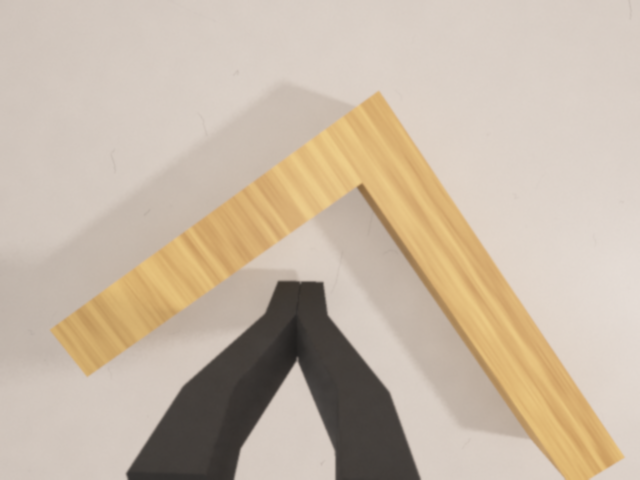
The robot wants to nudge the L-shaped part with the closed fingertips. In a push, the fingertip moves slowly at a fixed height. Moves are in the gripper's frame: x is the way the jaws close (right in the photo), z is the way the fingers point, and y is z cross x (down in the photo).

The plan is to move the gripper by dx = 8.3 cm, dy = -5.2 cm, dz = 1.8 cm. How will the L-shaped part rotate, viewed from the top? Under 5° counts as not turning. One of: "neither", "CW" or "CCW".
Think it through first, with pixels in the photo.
The push goes from (300, 303) to (498, 181).
In the photo, it goes mostly right.
The center of mass is at (356, 273).
The push's line passes through the center of mass.
Pushing right, through the center of mass, slides it with almost no turn.
Answer: neither
